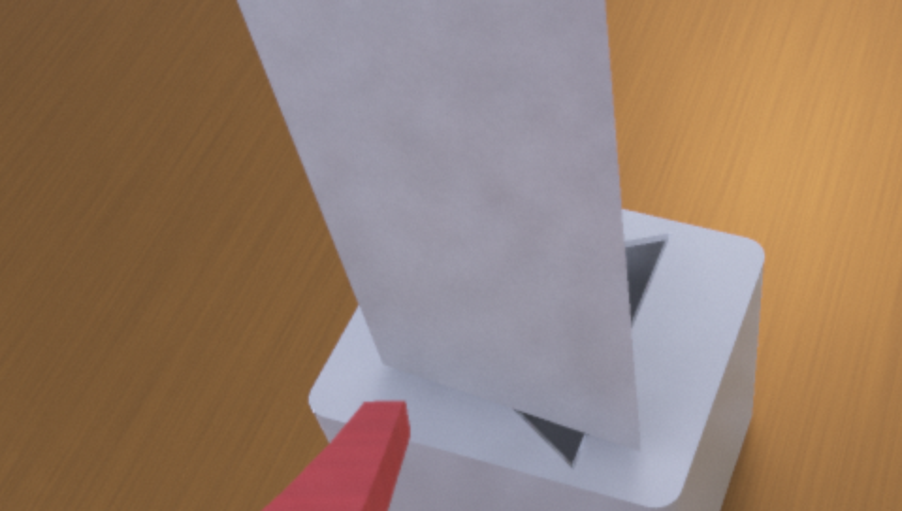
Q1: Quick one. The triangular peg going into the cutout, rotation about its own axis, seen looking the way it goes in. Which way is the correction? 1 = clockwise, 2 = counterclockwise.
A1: 1

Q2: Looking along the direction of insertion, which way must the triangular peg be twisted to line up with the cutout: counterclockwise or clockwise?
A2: clockwise

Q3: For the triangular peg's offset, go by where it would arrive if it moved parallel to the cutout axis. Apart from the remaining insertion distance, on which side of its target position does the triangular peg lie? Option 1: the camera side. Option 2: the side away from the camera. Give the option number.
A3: 1

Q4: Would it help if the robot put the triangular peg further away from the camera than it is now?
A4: Yes

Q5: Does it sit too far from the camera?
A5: No.
